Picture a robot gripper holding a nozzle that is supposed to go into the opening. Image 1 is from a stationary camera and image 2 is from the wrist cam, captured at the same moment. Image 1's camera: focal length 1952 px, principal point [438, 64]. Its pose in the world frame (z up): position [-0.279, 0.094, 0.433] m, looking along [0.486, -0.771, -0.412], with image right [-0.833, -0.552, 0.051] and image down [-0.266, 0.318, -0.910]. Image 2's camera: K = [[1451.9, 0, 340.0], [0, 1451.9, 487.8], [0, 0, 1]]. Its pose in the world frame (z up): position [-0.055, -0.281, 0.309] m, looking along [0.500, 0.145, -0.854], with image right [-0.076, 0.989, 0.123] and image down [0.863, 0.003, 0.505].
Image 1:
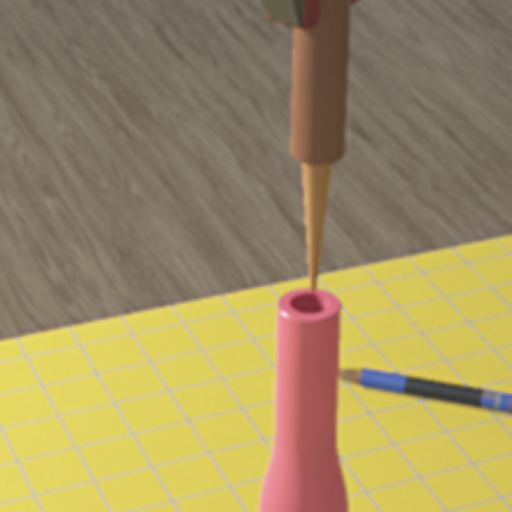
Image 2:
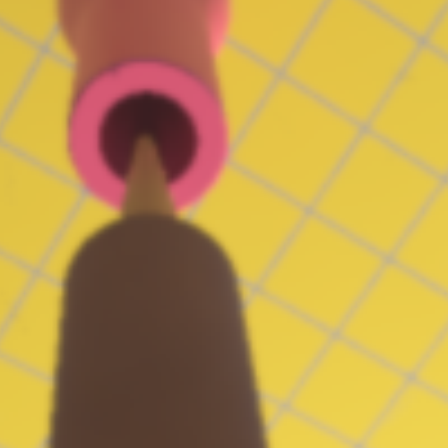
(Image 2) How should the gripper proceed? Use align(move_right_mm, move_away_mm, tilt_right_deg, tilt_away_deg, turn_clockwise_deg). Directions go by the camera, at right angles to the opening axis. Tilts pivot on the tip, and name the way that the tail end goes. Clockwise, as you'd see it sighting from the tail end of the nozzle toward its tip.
align(0.4, 0.9, 0, 1, 0)
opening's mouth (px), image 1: [309, 303]
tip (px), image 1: [313, 290]
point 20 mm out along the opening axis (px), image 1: [311, 239]
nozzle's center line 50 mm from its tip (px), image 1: [318, 126]
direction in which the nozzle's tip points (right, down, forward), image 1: [-0.06, 0.91, 0.42]
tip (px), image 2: [145, 144]
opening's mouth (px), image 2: [148, 140]
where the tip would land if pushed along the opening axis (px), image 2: [144, 132]
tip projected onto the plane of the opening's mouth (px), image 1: [312, 303]
